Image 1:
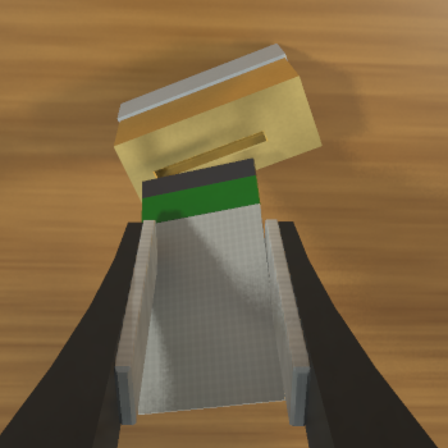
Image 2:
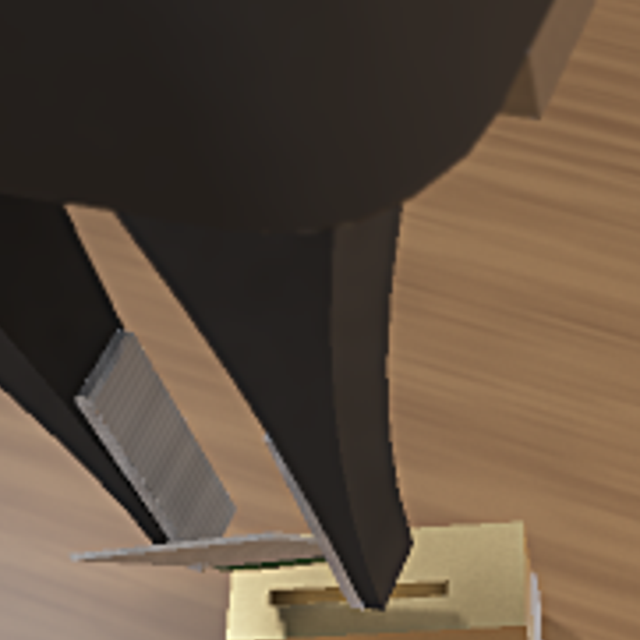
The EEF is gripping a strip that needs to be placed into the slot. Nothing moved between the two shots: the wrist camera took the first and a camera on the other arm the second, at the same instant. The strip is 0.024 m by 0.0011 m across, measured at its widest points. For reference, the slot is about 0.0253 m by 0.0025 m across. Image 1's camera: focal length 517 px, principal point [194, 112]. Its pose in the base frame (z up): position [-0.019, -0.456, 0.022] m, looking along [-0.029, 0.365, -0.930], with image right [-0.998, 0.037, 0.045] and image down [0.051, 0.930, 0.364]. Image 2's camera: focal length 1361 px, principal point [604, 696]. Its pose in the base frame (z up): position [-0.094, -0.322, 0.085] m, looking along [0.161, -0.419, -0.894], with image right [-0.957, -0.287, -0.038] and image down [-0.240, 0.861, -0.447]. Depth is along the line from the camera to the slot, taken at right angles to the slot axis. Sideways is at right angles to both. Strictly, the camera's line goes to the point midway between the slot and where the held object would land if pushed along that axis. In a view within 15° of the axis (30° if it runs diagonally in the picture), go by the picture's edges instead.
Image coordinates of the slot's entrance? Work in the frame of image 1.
[210, 156]
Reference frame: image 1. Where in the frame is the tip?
[197, 171]
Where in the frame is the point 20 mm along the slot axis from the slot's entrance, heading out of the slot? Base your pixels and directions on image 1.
[218, 205]
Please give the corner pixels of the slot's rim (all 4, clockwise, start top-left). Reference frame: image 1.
[154, 172], [263, 131], [266, 141], [158, 181]
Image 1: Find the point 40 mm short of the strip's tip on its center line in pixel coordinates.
[208, 389]
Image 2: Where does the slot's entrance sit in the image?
[358, 592]
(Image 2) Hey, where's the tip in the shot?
[327, 559]
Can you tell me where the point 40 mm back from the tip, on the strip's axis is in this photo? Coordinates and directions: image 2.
[182, 547]
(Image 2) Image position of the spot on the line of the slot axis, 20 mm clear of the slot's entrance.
[327, 511]
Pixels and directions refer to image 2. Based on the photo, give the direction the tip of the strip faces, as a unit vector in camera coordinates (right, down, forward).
[0.20, -0.07, 0.98]
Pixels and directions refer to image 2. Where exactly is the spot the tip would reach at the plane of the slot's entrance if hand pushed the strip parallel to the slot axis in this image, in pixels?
[338, 585]
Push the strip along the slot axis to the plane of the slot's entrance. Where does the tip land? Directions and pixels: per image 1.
[195, 156]
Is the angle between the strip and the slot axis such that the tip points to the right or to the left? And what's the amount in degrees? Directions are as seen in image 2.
right, 20°
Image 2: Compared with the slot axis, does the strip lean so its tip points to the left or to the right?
right
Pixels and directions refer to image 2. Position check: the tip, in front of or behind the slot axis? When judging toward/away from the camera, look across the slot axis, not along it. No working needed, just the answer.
behind
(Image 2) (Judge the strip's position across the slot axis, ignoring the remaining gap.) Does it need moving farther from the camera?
No.
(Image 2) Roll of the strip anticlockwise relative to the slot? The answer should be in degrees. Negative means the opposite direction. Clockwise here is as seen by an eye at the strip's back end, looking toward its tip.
-1
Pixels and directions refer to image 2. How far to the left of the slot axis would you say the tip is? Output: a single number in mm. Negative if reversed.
2
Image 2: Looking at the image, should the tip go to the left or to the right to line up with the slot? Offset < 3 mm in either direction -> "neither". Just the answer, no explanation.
neither
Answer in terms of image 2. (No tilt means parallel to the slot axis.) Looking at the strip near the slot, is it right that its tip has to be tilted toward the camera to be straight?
Yes
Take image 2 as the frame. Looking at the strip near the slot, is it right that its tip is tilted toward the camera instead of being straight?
No
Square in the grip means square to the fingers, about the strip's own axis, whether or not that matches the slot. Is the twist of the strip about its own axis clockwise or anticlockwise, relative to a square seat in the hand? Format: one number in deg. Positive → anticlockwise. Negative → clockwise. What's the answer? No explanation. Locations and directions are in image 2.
17
